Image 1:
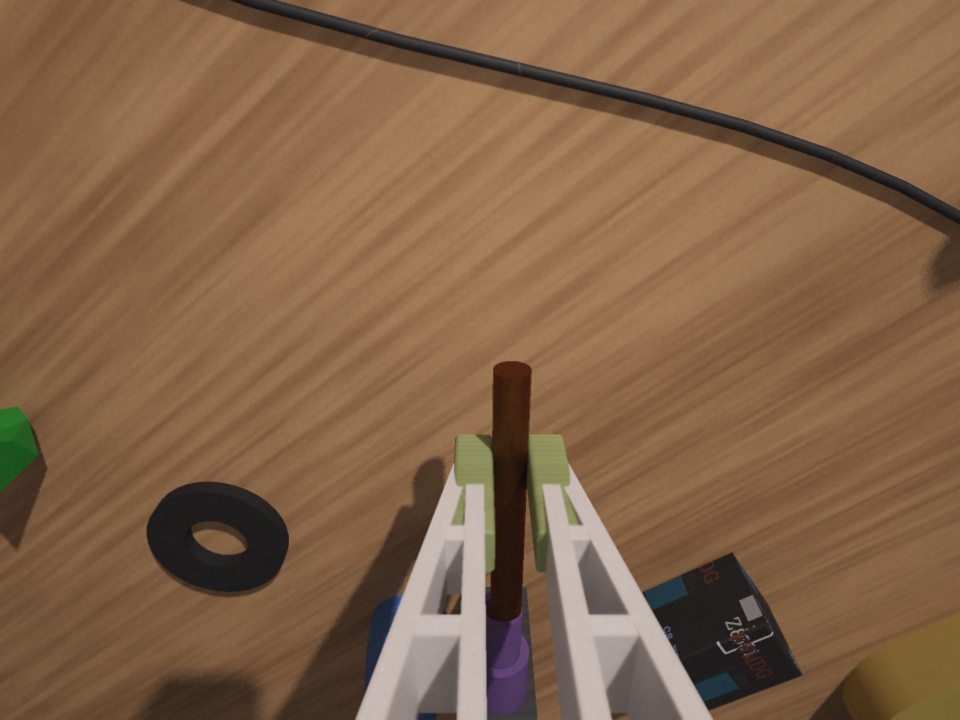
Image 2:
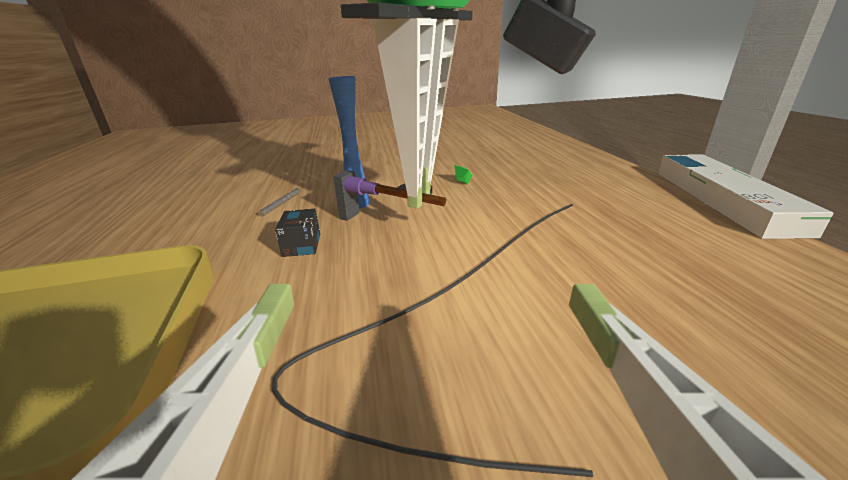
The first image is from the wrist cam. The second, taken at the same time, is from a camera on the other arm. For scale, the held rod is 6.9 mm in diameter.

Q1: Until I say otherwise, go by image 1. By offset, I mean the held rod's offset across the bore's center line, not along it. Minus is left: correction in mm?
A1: -1 mm

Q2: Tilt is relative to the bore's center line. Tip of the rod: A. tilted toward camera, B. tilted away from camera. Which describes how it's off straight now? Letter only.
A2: A

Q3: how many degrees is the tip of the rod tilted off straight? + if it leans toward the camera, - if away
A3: +2°

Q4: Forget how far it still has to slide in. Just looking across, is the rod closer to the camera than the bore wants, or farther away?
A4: closer
